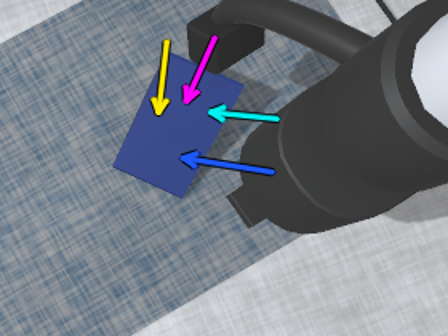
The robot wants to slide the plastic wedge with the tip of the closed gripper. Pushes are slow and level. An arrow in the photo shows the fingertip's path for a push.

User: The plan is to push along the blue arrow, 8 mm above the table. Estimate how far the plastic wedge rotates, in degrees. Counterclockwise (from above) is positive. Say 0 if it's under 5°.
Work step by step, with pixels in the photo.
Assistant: The push goes from (272, 172) to (183, 157).
In the photo, it goes mostly left.
The center of mass is at (178, 117).
The push's line passes below the center of mass.
Pushing left, below the center of mass, turns it clockwise.
Answer: -28
